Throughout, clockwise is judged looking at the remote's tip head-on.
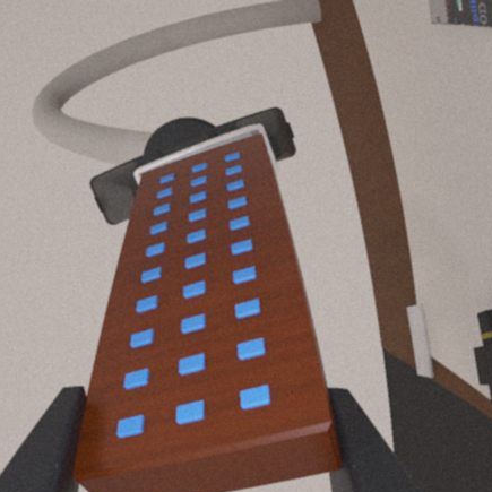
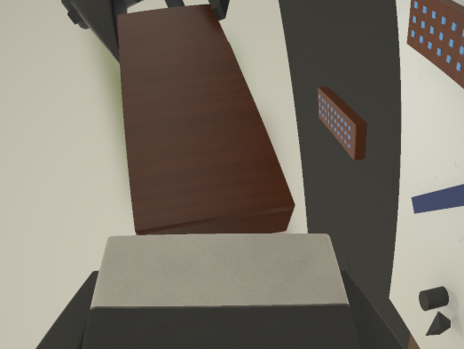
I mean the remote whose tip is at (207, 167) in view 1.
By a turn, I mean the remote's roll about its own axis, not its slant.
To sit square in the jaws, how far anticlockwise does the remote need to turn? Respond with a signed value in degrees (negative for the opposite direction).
+20.7
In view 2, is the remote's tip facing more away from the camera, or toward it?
Toward
